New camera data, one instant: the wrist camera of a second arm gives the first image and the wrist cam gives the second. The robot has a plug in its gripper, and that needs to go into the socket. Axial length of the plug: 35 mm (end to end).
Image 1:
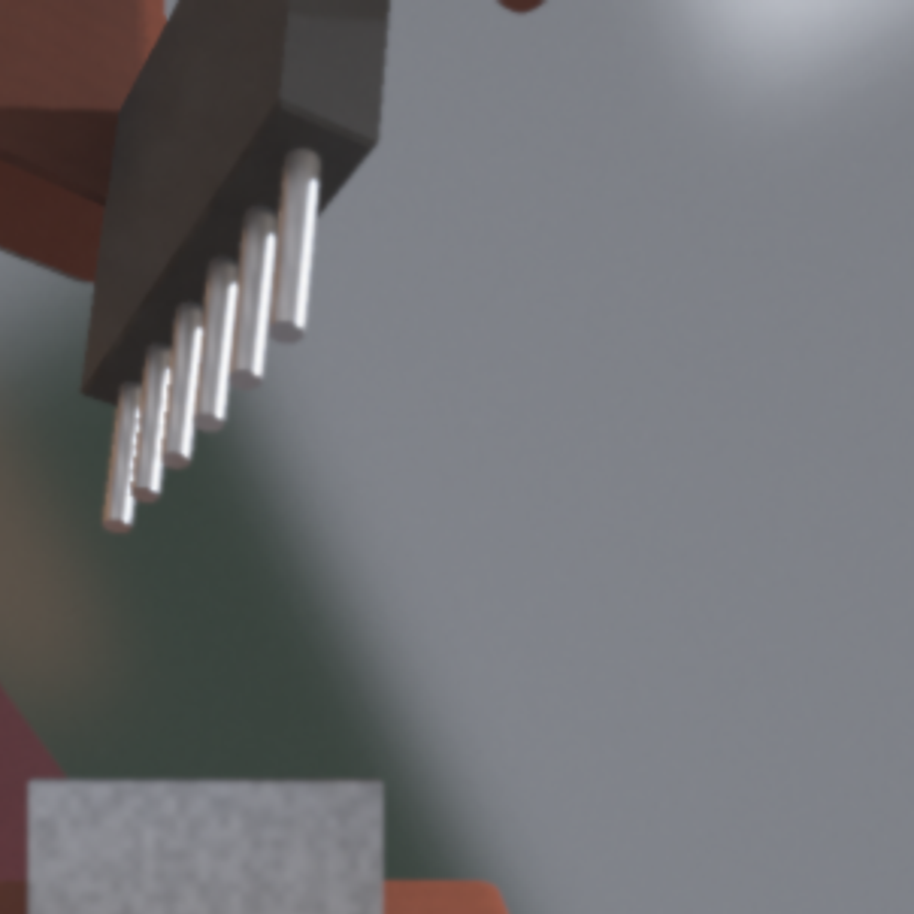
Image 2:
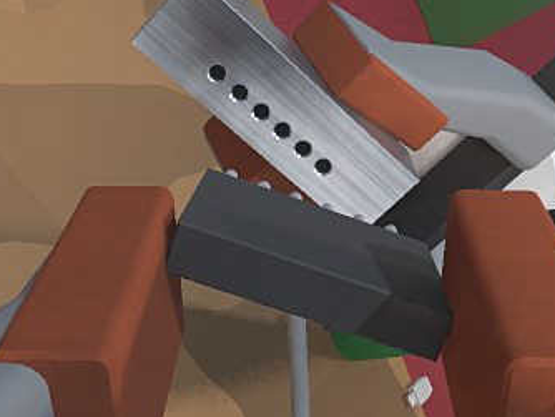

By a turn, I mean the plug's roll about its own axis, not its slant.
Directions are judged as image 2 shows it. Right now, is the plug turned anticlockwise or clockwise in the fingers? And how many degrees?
Clockwise, 19°
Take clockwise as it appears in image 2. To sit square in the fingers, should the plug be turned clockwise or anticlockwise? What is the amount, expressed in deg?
Anticlockwise, 19°
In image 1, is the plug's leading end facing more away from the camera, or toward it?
Toward
